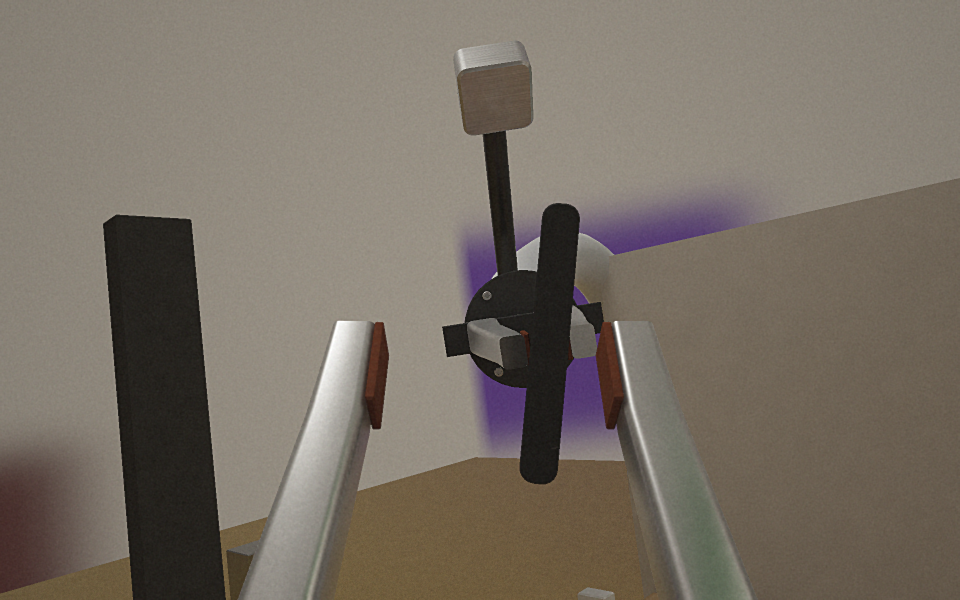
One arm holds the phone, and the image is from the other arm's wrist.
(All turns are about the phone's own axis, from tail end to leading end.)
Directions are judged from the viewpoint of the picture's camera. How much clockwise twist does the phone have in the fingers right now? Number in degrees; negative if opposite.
14
